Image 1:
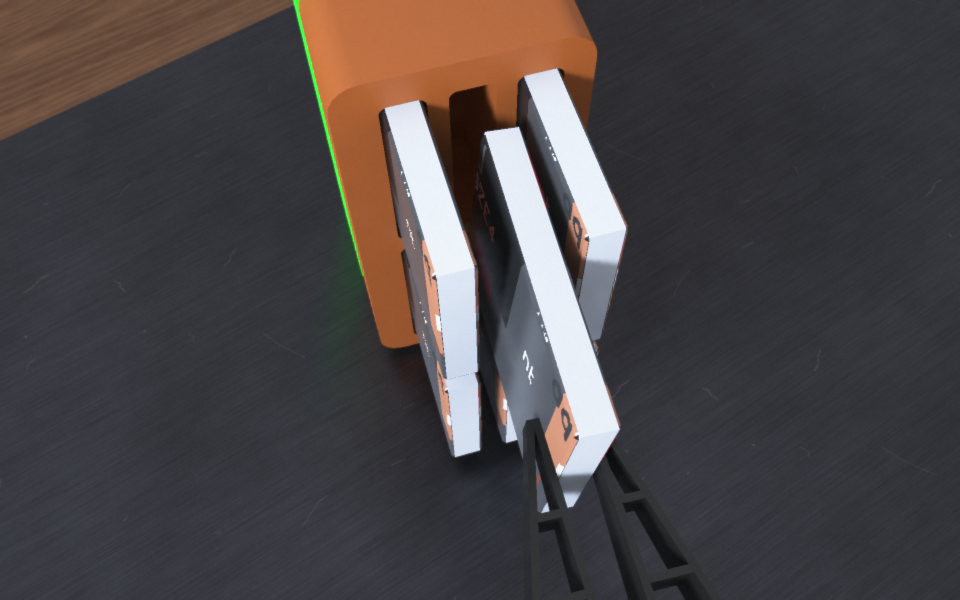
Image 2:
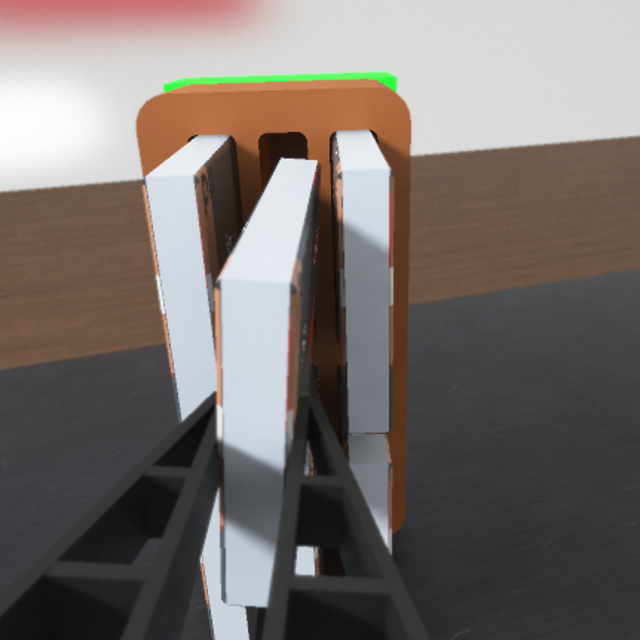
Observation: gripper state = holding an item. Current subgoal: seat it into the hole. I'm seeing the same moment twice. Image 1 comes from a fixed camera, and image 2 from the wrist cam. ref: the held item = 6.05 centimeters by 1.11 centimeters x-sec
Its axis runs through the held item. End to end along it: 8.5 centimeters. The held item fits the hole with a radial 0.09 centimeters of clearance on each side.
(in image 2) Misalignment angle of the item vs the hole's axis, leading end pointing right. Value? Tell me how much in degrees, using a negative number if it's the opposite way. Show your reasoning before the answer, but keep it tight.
Leading end at (295, 273)
50 mm back along its center line: (276, 360)
If it were straight, that would be at (286, 356)
The difference has a component of 8.7 px left
At about 5.04 px/mm, that's 8.7 / 5.04 = 1.7 mm
Its back end leans asin(1.7 / 50) = 2° that way, so its leading end points right
=> 2

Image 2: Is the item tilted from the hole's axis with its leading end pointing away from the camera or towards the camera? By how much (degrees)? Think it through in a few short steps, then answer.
Leading end at (295, 273)
50 mm back along its center line: (276, 360)
If it were straight, that would be at (286, 356)
The difference has a component of 5.5 px away from the camera
At about 4.48 px/mm, that's 5.5 / 4.48 = 1.2 mm
Its back end leans asin(1.2 / 50) = 1° that way, so its leading end points towards the camera
=> 1° towards

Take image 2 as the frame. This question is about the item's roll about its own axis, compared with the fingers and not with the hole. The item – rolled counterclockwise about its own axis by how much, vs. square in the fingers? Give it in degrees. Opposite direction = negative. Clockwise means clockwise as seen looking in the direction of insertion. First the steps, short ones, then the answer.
Across its leading end, its midline runs from (277, 272) to (313, 274)
Square in the fingers, that would run from (277, 272) to (313, 274)
So it's rolled about 0°
=> 0

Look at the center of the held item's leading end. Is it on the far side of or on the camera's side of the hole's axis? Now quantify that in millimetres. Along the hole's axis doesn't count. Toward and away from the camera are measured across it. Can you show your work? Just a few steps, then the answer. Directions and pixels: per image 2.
Image 2: leading end at (295, 273), hole at (289, 247)
Image 1: leading end at (490, 197), hole at (474, 161)
Let g be the gap along the axis, d the offset away from image 2's camera, and s the offset to the right in image 2
s ≈ 2.6 mm
In image 2 it looks 6.6 mm out along the axis: 0.3 g + 0.96 d - 0.02 s = 6.6
In image 1 it looks 11.1 mm out along the axis: 0.82 g + 0.54 d + 0.21 s = 11.1
Solving: g = 10.5 mm, d = 3.7 mm
=> 3.7 mm to the far side

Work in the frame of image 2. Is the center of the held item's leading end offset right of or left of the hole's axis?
right

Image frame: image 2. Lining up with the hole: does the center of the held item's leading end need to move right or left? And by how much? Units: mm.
2.6 mm left

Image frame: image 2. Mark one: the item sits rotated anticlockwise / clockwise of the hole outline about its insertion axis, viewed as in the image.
clockwise
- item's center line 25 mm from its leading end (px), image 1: (513, 271)
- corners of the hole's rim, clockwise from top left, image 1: (448, 93), (496, 82), (495, 215), (456, 225)
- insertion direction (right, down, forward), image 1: [-0.28, -0.84, 0.46]
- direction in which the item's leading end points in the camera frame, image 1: [-0.24, -0.86, 0.45]
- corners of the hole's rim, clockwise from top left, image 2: (257, 133), (306, 131), (317, 345), (274, 347)
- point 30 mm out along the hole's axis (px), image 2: (283, 283)
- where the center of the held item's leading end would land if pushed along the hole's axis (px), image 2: (296, 260)
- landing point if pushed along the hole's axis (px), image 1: (480, 168)
